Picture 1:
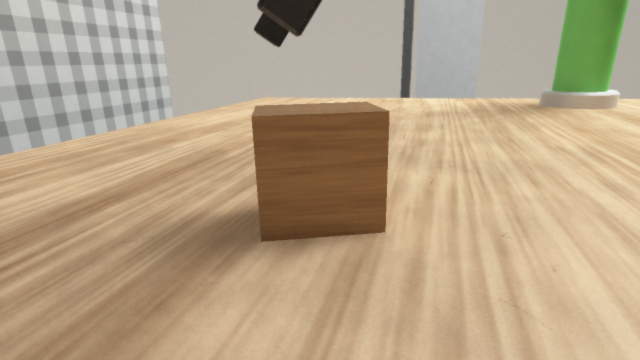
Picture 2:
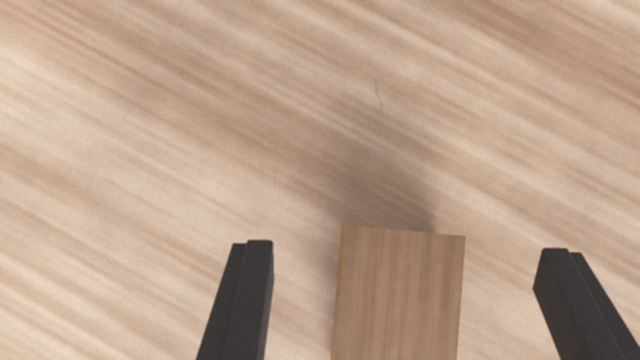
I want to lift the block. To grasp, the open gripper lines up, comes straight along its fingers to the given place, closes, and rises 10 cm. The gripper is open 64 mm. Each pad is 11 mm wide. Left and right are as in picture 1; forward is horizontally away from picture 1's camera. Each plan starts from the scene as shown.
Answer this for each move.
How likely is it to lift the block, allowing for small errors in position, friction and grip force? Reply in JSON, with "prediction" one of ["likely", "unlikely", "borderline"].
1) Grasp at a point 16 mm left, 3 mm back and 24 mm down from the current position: {"prediction": "unlikely"}
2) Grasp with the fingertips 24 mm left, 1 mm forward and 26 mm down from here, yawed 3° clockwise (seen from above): {"prediction": "unlikely"}
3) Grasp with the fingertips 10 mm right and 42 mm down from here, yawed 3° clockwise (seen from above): {"prediction": "likely"}
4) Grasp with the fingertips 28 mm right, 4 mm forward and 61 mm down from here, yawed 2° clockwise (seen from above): {"prediction": "likely"}
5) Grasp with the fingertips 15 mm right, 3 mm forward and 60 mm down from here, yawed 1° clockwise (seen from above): {"prediction": "likely"}
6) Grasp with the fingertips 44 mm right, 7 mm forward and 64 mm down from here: {"prediction": "borderline"}
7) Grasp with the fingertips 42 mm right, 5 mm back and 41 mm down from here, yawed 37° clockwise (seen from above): {"prediction": "unlikely"}
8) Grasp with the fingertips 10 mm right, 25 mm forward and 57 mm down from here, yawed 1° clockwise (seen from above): {"prediction": "unlikely"}
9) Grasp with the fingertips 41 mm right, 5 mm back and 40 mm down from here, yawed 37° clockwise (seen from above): {"prediction": "unlikely"}
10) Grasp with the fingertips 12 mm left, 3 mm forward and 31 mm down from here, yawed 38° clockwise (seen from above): {"prediction": "unlikely"}
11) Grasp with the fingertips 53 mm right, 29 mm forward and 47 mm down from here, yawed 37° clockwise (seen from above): {"prediction": "unlikely"}
